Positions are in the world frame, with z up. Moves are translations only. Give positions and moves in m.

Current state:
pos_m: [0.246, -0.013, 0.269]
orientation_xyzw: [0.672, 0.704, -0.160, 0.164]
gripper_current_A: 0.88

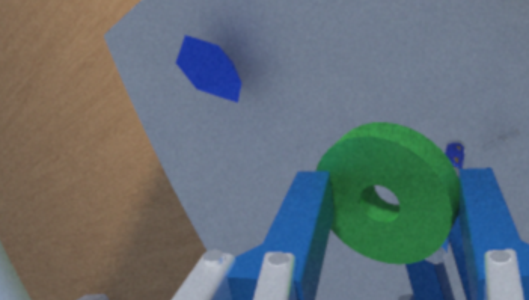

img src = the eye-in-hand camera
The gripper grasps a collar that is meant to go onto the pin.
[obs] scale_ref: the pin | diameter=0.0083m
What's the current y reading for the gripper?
-0.013
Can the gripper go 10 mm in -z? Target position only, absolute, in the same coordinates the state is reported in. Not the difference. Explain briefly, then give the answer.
Now at [0.246, -0.013, 0.269]
Move by [0.000, 0.000, -0.010]
x: 0.246 + 0.000 = 0.246
y: -0.013 + 0.000 = -0.013
z: 0.269 - 0.010 = 0.259
Answer: [0.246, -0.013, 0.259]
